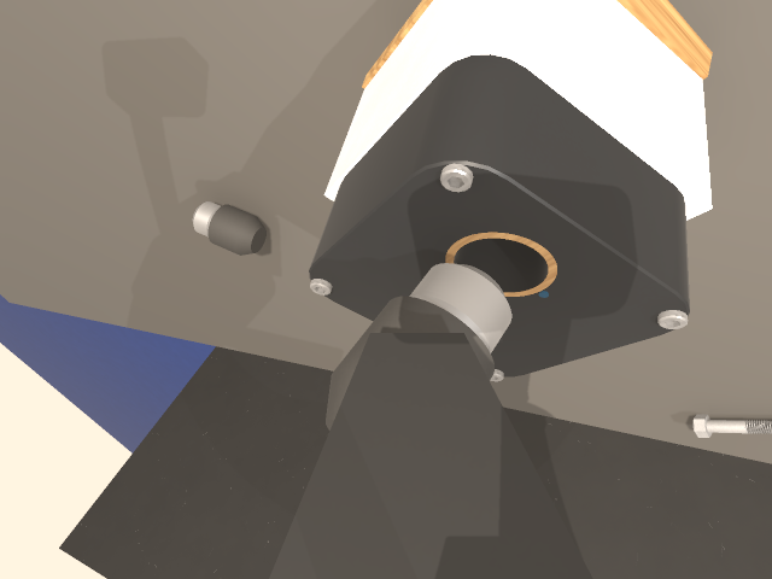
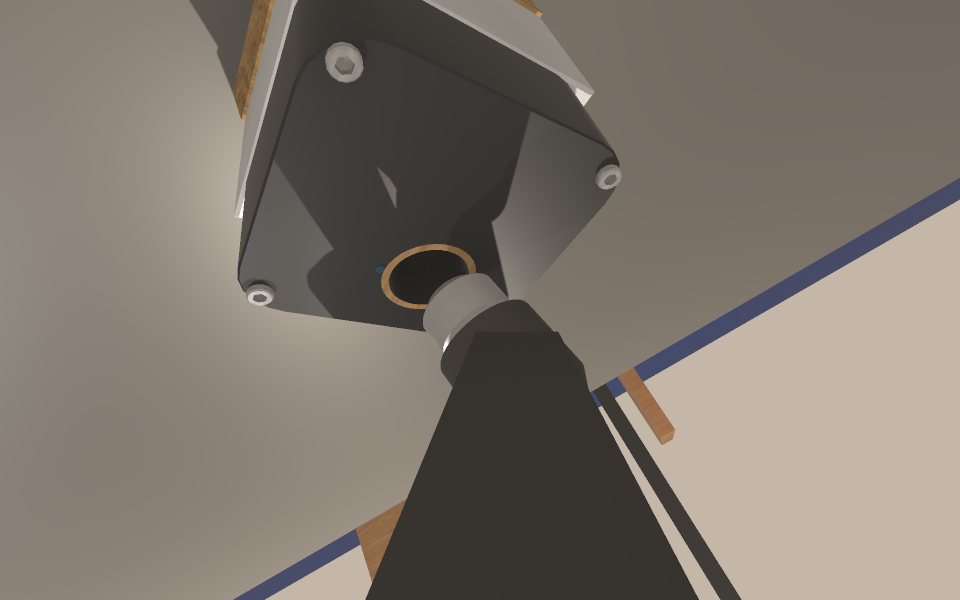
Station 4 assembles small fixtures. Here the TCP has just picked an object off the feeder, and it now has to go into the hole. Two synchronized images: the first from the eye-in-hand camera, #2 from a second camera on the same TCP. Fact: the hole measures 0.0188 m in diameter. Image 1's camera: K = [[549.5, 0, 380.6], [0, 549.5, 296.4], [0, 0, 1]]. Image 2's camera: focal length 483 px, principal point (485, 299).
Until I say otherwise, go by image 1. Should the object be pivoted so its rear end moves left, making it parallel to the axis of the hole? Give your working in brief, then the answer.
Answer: Tip at (475, 288)
10 mm back along its center line: (448, 325)
If it were straight, that would be at (466, 333)
The difference has a component of 18.9 px left
At about 5.38 px/mm, that's 18.9 / 5.38 = 3.5 mm
Its rear end leans asin(3.5 / 10) = 20° that way, so its tip points right
Answer: No
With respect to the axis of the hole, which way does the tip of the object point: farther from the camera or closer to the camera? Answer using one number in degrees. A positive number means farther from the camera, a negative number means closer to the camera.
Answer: +3
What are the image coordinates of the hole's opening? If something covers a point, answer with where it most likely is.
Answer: (500, 267)
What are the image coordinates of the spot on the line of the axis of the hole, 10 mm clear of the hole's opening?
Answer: (493, 309)
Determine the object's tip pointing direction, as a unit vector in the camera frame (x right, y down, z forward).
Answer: [0.57, -0.70, 0.43]
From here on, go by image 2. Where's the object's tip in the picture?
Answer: (452, 297)
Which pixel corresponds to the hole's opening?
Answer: (429, 278)
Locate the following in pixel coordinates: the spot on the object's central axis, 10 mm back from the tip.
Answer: (476, 327)
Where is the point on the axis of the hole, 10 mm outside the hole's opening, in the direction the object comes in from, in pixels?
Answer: (437, 312)
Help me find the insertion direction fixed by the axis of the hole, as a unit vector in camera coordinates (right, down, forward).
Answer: [-0.24, -0.76, 0.60]
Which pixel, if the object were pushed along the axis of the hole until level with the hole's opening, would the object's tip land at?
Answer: (447, 276)
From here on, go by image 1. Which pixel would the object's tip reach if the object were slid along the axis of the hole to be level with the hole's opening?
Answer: (479, 262)
